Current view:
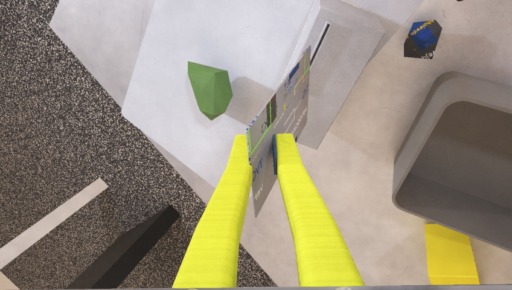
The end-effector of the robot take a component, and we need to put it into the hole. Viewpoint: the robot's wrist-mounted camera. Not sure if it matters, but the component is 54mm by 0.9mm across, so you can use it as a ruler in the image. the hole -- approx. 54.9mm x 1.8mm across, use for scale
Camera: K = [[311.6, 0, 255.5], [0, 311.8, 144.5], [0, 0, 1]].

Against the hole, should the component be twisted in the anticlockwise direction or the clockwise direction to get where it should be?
clockwise
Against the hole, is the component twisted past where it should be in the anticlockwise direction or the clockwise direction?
anticlockwise
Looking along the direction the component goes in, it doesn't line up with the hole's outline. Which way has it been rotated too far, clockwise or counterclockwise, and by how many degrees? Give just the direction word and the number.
counterclockwise 21
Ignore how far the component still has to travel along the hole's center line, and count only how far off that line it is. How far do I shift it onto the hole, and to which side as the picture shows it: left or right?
2.0 mm to the right
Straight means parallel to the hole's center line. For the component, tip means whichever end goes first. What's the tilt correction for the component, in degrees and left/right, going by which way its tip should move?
15° left
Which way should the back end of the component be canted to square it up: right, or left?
It should be canted right.
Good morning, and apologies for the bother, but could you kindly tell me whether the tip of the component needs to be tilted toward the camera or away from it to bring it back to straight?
Away
